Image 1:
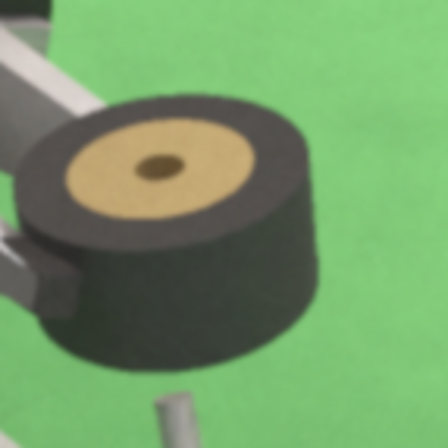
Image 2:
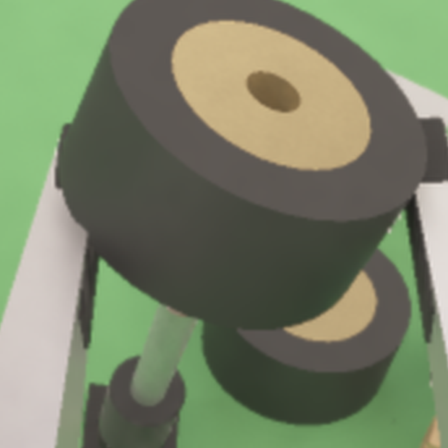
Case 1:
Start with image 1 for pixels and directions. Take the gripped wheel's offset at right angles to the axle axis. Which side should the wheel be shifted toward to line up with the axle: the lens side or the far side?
the far side
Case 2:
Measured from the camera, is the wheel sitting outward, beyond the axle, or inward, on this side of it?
Inward
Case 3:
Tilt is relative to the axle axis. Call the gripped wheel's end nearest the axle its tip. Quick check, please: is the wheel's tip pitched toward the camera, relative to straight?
No
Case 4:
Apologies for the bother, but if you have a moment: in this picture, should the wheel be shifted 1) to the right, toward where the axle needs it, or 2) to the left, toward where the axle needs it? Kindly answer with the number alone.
2
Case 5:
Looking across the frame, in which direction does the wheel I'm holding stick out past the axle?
To the right.
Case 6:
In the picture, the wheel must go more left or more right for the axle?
More left
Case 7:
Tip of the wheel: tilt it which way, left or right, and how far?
2.0° to the right
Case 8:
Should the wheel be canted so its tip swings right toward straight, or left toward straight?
Right
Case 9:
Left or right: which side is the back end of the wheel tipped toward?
Right
